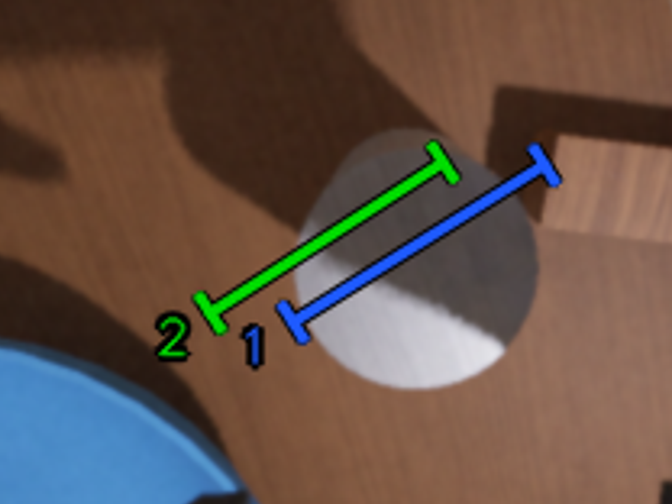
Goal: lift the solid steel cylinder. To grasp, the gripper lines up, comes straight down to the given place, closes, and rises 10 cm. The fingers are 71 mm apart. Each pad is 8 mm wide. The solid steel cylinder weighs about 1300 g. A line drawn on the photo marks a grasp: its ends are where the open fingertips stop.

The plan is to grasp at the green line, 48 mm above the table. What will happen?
A finger hits the solid steel cylinder on the way in.
